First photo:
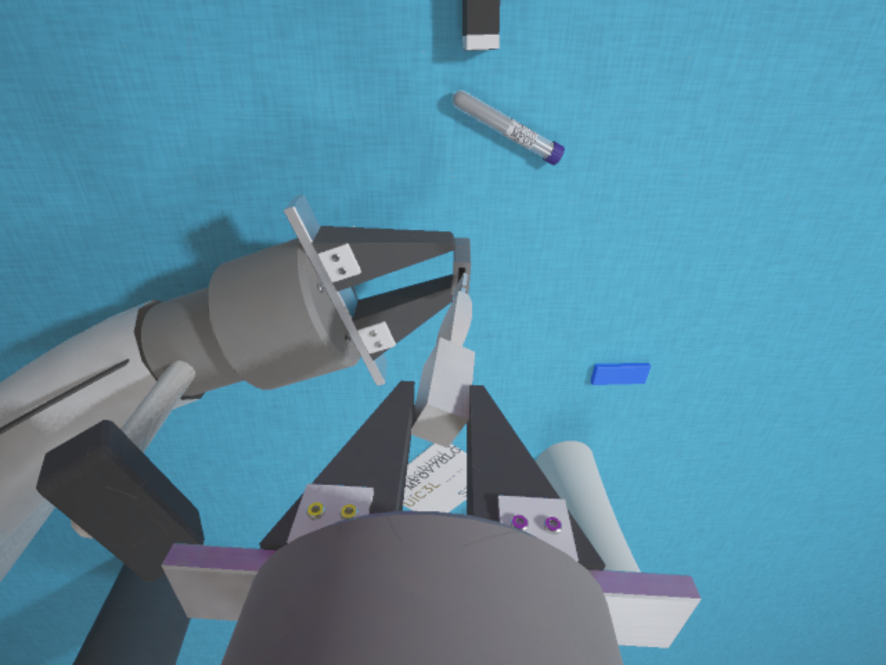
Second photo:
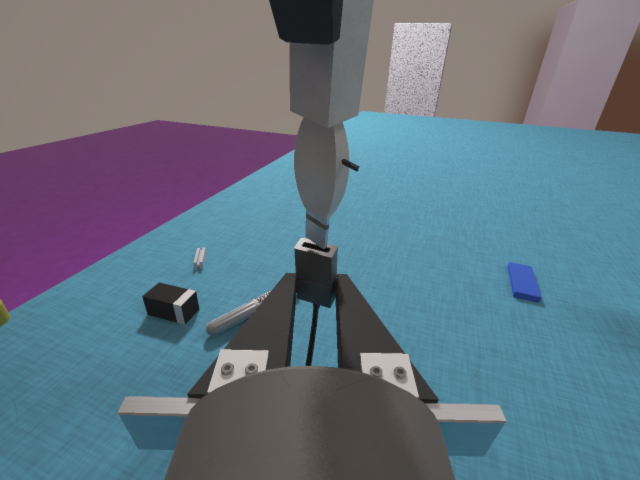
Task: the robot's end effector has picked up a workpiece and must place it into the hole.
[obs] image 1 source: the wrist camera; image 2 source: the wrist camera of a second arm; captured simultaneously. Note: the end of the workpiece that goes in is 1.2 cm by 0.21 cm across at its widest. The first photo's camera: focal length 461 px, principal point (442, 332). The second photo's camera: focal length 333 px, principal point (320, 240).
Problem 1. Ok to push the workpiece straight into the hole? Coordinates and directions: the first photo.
Not yet. Swing the workpiece's rear end 4° to the right and 5° toward the viewer, pivoting on its tip. Roll it 22° anticlockwise, as seen from its rear end. Then slide it straight in.

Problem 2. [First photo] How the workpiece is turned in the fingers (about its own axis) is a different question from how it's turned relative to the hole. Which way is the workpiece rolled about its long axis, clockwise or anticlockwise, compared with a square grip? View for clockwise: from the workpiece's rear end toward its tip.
Clockwise
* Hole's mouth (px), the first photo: (461, 279)
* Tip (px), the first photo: (460, 282)
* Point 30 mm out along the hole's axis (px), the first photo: (460, 308)
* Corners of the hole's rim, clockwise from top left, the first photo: (459, 268), (464, 268), (462, 290), (457, 290)
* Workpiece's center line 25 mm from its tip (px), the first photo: (456, 310)
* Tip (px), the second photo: (315, 242)
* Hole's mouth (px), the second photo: (316, 247)
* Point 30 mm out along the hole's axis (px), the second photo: (315, 189)
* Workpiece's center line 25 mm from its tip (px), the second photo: (318, 197)
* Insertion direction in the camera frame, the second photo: [0.00, 0.80, 0.60]
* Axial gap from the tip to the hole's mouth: 3.2 mm
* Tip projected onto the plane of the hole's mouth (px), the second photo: (315, 247)
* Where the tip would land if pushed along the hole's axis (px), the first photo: (460, 279)

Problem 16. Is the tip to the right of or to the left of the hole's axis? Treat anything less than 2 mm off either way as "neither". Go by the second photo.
neither
